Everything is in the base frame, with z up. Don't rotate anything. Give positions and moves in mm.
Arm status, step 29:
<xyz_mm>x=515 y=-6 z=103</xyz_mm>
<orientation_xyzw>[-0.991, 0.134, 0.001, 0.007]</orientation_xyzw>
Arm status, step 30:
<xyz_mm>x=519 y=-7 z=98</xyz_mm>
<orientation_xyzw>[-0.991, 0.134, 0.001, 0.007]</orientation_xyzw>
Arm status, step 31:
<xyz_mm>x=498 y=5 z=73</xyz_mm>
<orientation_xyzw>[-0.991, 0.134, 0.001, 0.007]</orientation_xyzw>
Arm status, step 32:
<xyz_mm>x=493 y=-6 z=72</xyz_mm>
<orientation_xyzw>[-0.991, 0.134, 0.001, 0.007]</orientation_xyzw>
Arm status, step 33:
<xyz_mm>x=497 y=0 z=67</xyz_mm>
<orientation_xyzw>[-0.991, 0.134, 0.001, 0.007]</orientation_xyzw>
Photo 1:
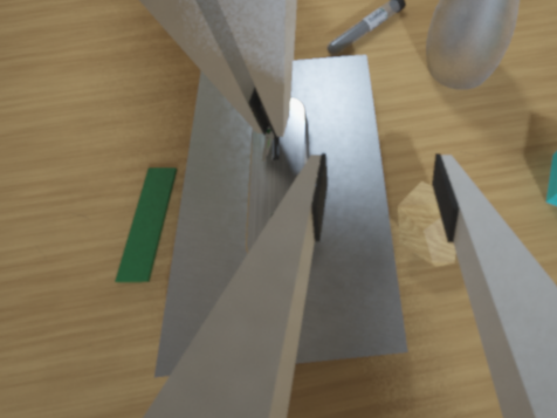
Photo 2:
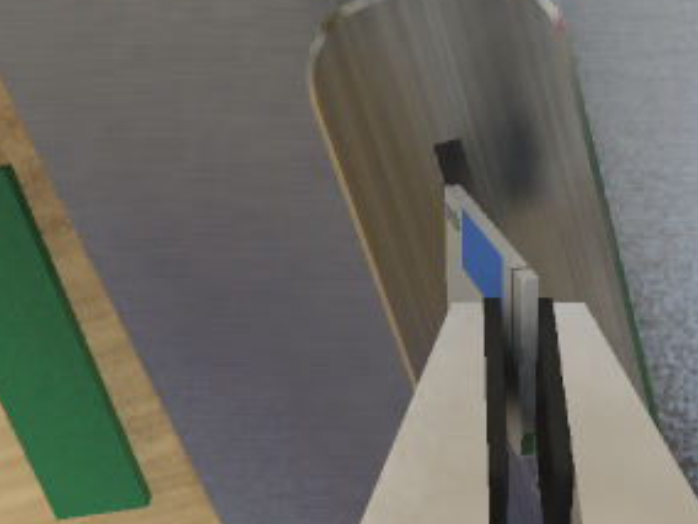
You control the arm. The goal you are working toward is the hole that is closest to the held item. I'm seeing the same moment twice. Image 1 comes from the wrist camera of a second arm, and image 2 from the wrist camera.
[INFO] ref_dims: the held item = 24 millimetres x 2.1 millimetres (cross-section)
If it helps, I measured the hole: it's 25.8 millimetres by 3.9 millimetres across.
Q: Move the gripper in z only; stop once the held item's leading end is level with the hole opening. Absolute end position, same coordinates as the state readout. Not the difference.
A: x=497 y=0 z=64
